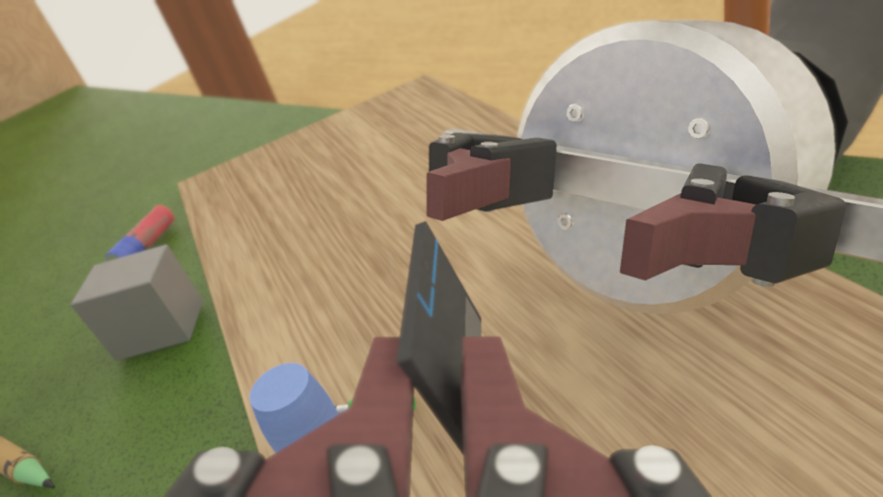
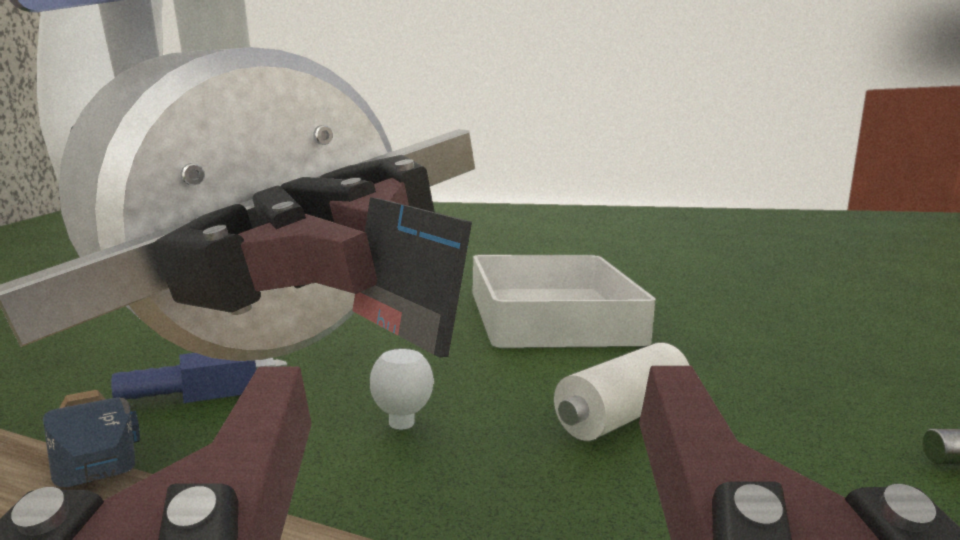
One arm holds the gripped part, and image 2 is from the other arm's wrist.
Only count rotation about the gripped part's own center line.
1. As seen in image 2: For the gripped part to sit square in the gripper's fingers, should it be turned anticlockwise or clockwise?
Anticlockwise
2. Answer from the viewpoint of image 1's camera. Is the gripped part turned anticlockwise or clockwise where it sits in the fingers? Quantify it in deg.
25° anticlockwise
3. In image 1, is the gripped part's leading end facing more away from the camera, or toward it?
Away
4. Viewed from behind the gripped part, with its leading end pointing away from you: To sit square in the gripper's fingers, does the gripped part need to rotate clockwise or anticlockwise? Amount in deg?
25° clockwise
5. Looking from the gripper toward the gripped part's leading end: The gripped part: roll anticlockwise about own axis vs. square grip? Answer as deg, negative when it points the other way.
25
